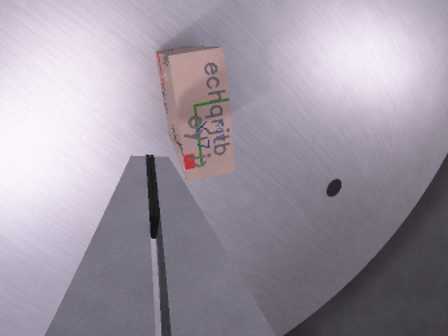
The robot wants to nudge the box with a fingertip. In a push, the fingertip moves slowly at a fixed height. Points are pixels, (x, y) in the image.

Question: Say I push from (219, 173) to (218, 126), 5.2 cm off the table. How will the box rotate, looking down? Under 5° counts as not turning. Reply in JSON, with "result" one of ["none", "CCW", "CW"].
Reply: {"result": "CCW"}
